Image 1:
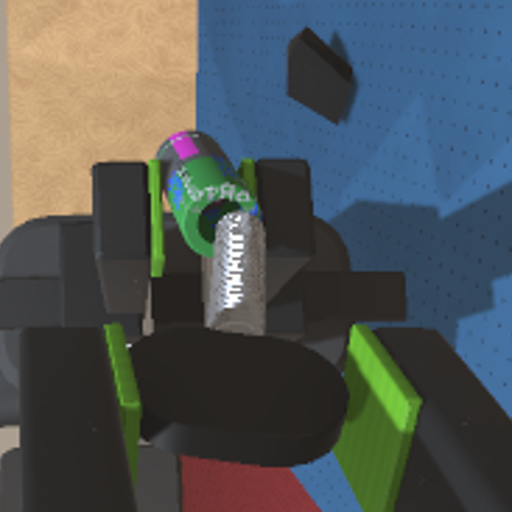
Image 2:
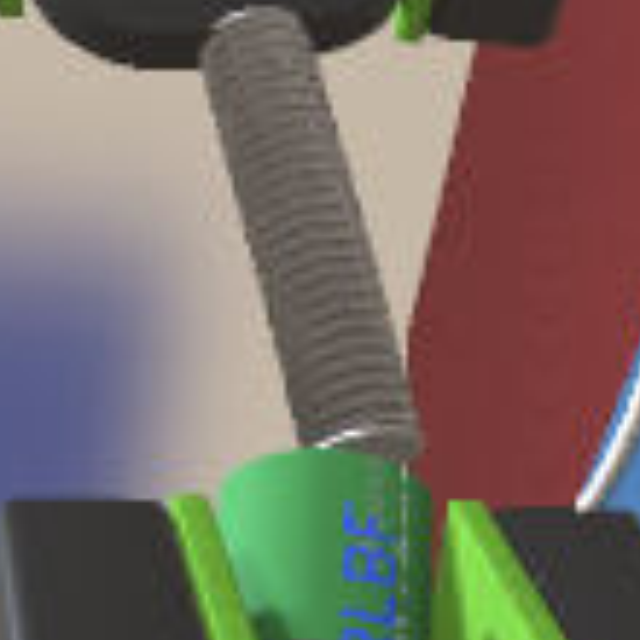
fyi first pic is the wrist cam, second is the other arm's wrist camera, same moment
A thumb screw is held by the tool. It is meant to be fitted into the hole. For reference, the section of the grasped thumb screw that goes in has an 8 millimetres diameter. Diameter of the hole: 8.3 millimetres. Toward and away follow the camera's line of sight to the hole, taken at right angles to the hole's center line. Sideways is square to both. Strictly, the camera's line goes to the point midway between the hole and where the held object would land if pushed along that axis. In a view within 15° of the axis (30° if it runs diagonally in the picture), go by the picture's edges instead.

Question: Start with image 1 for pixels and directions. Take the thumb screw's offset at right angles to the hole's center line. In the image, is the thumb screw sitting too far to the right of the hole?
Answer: Yes
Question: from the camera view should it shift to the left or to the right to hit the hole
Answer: to the left
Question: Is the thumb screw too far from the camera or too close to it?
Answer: Too far from the camera, by 1.6 mm.
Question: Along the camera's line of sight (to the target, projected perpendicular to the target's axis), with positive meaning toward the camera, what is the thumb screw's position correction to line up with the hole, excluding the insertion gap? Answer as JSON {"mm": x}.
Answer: {"mm": 1.6}
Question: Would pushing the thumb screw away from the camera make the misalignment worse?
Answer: Yes
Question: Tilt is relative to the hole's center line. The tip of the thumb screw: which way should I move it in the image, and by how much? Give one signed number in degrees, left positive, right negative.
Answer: 14.6°
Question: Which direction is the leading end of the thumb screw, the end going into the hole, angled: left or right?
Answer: right
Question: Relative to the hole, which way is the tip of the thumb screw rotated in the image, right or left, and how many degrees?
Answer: Right, 14.6 degrees
